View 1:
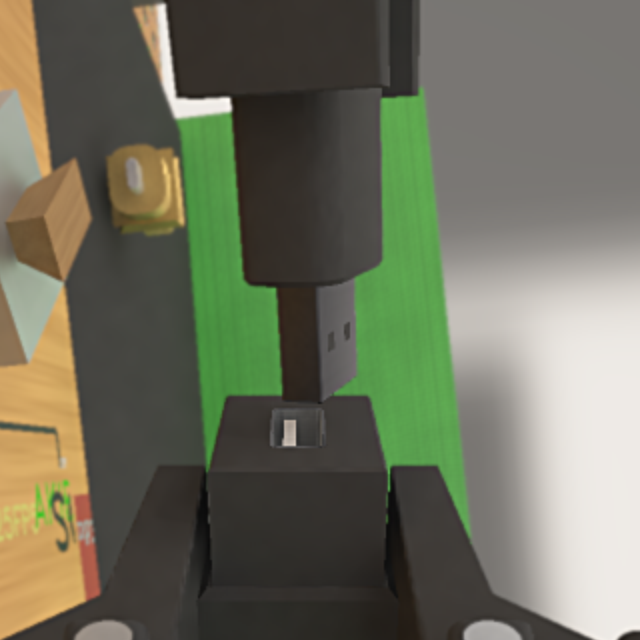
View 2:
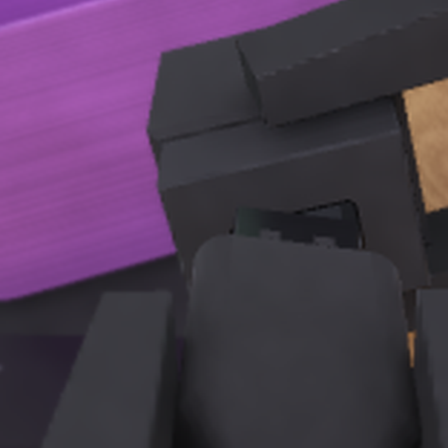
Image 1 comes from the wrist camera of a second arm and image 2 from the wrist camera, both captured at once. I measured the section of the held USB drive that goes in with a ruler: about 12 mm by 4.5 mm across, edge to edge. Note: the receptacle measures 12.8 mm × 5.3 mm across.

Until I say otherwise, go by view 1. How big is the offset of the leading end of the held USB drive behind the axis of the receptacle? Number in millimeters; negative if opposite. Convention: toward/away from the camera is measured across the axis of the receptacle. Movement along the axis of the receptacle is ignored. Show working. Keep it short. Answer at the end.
View 1: tip at (321, 389), receptacle at (298, 427)
View 2: tip at (293, 232), receptacle at (297, 238)
Let g be the gap along the axis, d the offset away from view 1's camera, and s the offset to the right in view 1
s ≈ 2.5 mm
In view 1 it looks 4.1 mm out along the axis: 0.95 g + 0.32 d = 4.1
In view 2 it looks -0.4 mm across the axis (right is positive): -0.99 d - 0.13 s = -0.4
Solving: g = 4.3 mm, d = 0.1 mm
=> 0.1
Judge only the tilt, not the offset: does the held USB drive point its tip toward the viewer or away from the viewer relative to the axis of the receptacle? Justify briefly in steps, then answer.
If it were straight, the held USB drive would be seen about 74° from end-on
It's seen about 76° from end-on
Its back end leans 76 - 74 = 2° away from the viewer, so its tip points toward the viewer
=> toward
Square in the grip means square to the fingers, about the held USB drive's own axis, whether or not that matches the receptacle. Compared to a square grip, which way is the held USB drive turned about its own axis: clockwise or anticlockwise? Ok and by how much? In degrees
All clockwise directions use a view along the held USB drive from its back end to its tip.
clockwise, 8 degrees
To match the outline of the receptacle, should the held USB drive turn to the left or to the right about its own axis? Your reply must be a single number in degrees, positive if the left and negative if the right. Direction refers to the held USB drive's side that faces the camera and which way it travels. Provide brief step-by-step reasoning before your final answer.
Across its tip, its midline runs from (301, 388) to (341, 389)
Matched to the receptacle, that would run from (300, 390) to (342, 387)
So it's rolled about 21° to the left
=> -21
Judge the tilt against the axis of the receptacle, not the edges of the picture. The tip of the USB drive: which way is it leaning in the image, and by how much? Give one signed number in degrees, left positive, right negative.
-3°
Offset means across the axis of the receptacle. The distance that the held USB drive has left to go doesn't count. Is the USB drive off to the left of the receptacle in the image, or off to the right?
It's off to the right.
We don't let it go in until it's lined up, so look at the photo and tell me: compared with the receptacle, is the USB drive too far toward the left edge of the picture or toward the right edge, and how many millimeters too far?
Toward the right edge, 2.5 mm
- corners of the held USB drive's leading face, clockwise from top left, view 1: (281, 402), (320, 375), (358, 376), (322, 404)
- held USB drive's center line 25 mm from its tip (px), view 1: (310, 137)
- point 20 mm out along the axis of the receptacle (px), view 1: (298, 237)
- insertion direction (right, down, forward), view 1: [0.00, 0.90, 0.43]
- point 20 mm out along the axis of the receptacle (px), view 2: (305, 326)
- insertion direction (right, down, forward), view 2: [-0.05, -0.50, 0.86]
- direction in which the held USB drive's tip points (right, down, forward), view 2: [-0.02, -0.55, 0.83]
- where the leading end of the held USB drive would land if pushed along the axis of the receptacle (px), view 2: (292, 216)
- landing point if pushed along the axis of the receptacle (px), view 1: (320, 427)
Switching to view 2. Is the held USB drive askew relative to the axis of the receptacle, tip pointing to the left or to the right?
right
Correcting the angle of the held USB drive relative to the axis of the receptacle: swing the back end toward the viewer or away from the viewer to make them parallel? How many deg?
toward, 3 degrees
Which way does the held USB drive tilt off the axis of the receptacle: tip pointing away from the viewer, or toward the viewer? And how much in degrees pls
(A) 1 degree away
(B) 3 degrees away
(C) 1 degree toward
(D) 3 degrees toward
D
